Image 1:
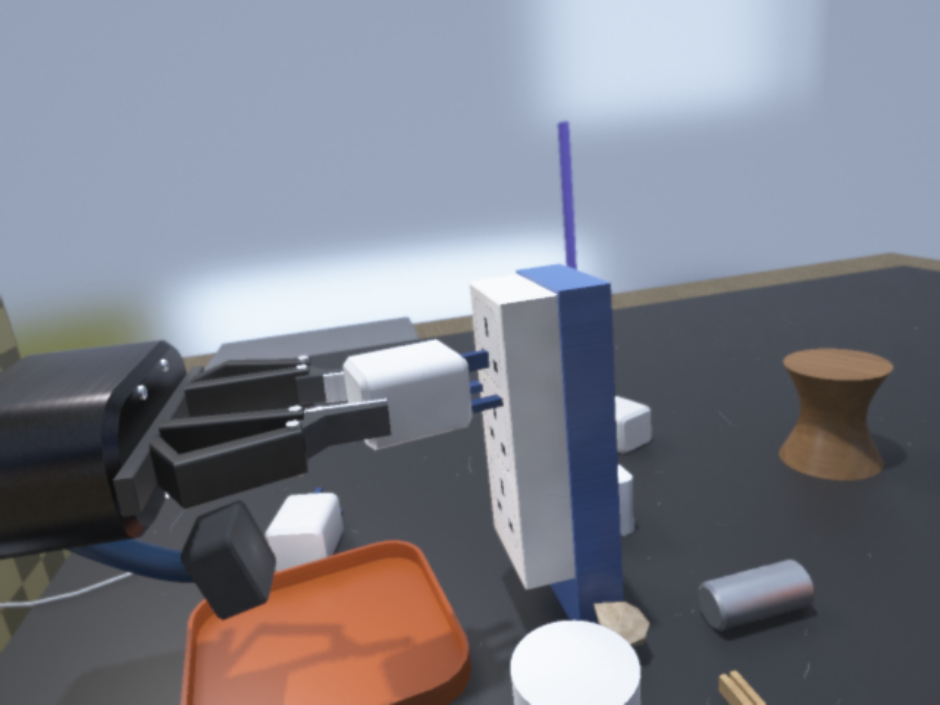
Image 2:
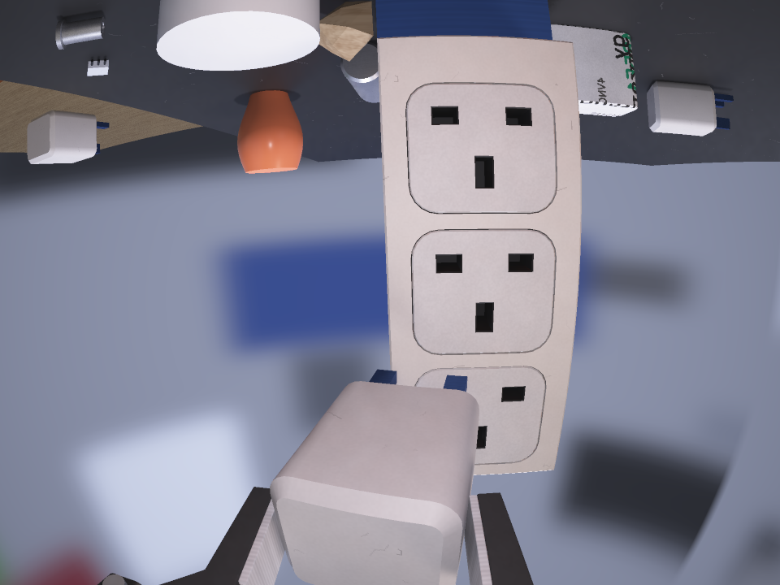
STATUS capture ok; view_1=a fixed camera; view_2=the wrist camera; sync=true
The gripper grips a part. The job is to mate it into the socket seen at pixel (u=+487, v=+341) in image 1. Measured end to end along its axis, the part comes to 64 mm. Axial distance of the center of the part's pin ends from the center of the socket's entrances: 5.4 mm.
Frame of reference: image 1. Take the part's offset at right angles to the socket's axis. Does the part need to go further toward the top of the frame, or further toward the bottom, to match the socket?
Further toward the top
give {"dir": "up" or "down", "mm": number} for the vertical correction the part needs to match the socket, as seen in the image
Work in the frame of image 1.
{"dir": "up", "mm": 15}
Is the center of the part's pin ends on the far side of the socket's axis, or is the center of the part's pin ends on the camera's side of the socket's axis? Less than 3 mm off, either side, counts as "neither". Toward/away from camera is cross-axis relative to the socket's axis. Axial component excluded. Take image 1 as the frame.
camera's side
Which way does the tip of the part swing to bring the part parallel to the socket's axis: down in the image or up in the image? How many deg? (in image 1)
down, 2.3 degrees
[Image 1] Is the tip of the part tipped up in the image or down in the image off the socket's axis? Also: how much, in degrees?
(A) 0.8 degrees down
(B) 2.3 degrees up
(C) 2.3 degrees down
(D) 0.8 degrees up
B
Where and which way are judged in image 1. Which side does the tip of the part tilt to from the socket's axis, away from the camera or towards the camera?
away
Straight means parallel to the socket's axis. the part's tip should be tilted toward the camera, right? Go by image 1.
yes
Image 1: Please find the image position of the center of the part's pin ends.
[489, 373]
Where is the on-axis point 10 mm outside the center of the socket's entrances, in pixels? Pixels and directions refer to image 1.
[468, 345]
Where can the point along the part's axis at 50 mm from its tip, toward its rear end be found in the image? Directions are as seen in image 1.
[386, 396]
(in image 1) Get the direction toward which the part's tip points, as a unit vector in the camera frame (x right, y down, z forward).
[0.91, -0.19, 0.36]
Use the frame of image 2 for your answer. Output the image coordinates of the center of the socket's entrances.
[479, 419]
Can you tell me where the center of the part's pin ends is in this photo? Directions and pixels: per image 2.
[421, 404]
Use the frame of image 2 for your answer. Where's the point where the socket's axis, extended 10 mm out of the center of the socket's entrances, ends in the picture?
[483, 435]
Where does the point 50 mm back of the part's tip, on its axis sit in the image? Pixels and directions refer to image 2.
[378, 513]
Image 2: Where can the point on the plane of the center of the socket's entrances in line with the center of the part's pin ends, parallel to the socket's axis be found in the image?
[421, 396]
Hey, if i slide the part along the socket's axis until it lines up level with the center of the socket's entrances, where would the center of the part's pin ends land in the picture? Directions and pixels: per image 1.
[500, 371]
